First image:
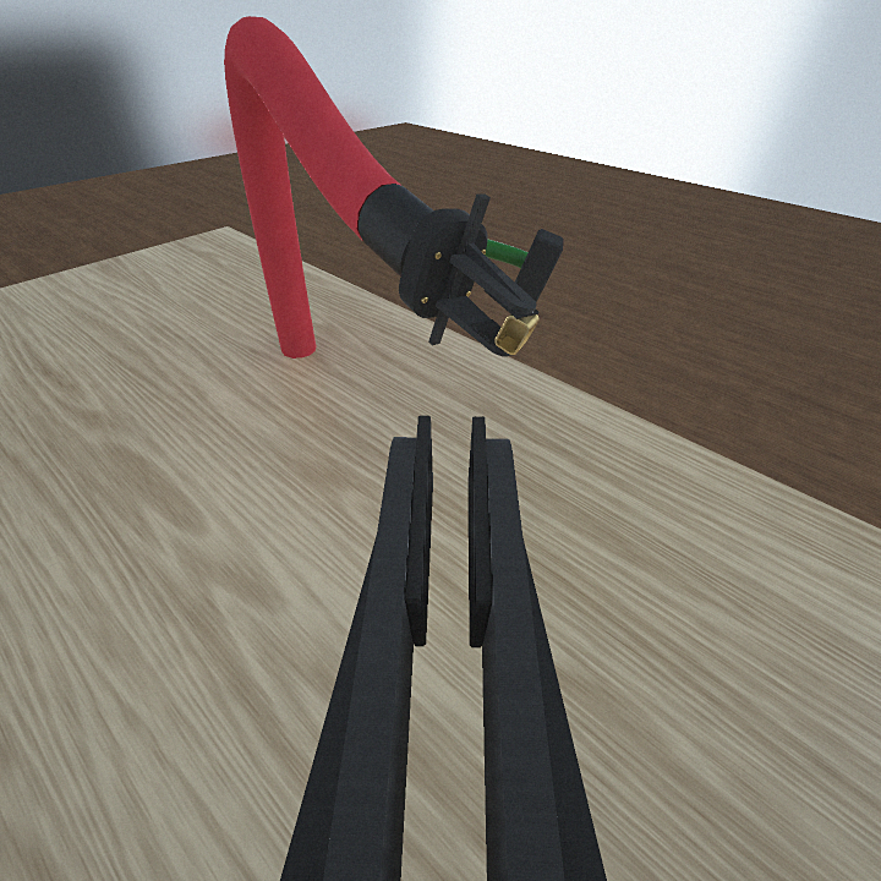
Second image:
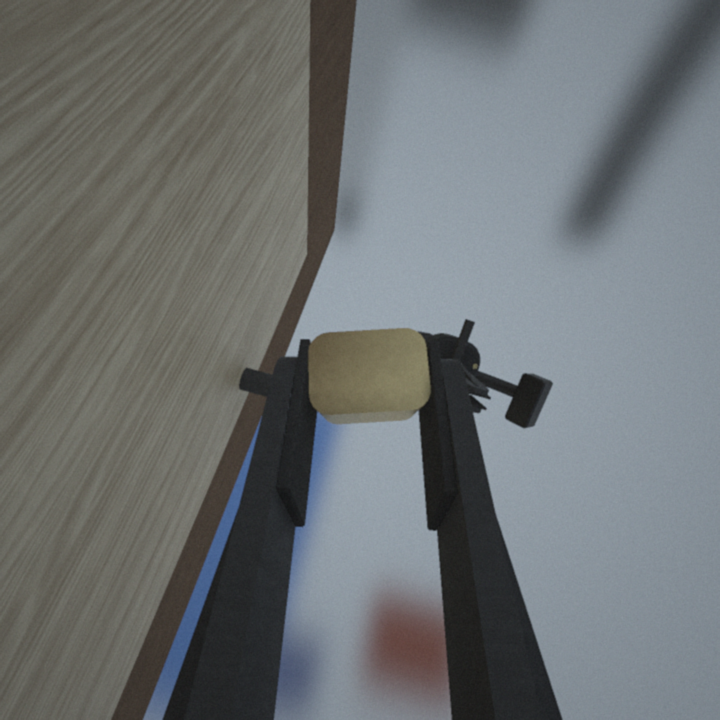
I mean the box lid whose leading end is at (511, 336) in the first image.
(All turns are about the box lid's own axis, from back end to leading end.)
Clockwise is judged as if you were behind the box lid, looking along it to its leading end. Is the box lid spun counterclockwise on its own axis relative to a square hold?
Yes
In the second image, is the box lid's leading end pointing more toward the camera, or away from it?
Away
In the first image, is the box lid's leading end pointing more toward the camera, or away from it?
Toward
